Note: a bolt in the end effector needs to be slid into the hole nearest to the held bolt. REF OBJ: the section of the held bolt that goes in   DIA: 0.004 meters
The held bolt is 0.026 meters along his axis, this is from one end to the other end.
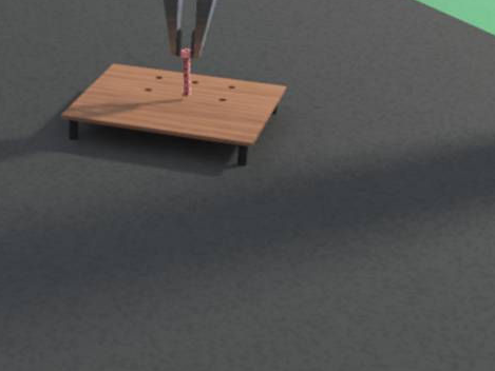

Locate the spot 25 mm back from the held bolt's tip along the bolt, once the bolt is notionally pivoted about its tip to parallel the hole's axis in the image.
(190, 52)
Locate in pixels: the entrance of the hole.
(185, 94)
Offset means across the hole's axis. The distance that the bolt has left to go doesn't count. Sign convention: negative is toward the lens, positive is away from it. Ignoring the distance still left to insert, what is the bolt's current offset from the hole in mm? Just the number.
-6.9
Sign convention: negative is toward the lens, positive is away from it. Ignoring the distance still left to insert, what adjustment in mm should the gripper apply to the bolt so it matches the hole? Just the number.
6.9
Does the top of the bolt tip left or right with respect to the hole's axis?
left
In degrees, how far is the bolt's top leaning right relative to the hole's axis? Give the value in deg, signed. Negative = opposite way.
-5.1
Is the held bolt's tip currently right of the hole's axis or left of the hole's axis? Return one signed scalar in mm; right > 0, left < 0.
1.3
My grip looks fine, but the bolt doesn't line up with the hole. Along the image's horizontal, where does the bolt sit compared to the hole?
To the right of it.
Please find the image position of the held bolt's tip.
(187, 94)
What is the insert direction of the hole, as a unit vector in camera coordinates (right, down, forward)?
[-0.01, 0.88, 0.48]
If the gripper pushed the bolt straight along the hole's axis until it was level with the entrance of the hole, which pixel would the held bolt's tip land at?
(187, 99)
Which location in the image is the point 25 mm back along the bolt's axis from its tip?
(186, 51)
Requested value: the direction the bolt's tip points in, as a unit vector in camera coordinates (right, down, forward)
[0.07, 0.91, 0.40]
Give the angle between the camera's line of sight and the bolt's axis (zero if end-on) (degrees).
73.6°
